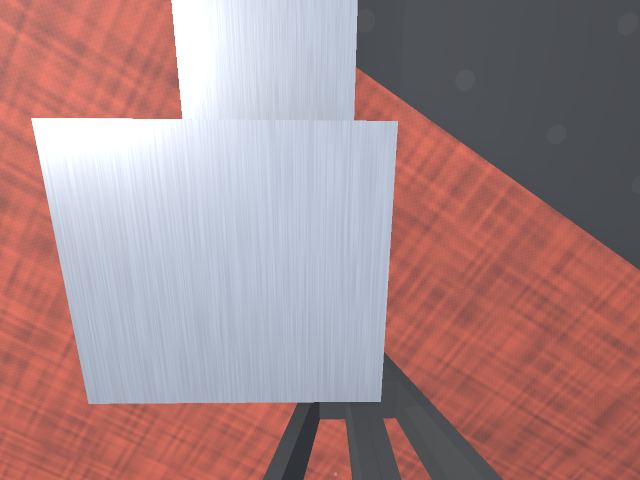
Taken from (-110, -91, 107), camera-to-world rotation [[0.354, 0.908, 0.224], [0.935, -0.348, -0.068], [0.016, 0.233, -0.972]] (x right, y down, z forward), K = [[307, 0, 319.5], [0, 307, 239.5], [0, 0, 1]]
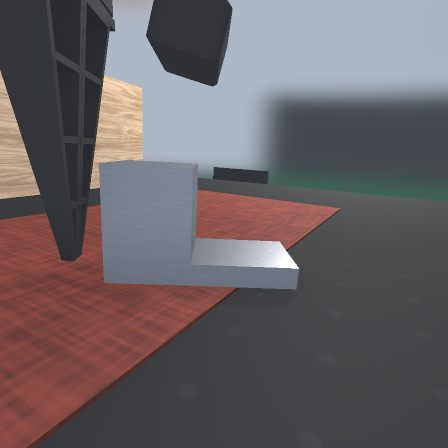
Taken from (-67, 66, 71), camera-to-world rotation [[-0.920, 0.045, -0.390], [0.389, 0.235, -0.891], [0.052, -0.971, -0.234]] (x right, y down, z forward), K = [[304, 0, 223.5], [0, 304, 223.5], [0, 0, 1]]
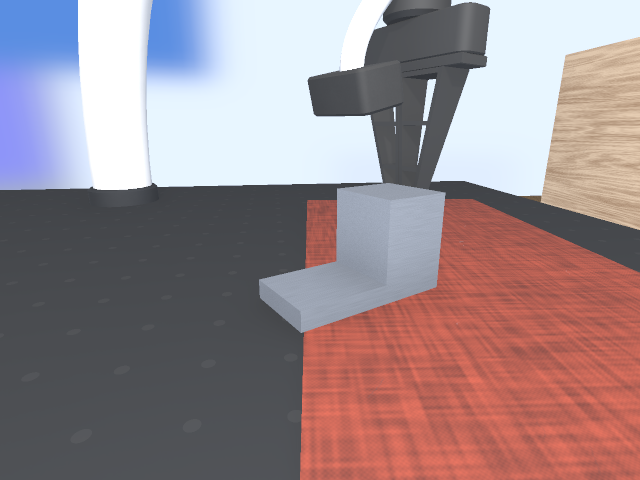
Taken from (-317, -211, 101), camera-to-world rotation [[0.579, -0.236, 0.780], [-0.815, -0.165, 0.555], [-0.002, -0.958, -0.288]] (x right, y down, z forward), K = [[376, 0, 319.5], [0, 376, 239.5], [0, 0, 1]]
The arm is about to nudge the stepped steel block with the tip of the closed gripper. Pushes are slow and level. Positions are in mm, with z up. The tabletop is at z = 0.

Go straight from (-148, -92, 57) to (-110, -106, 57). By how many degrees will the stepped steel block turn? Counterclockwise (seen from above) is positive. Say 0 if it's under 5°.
0
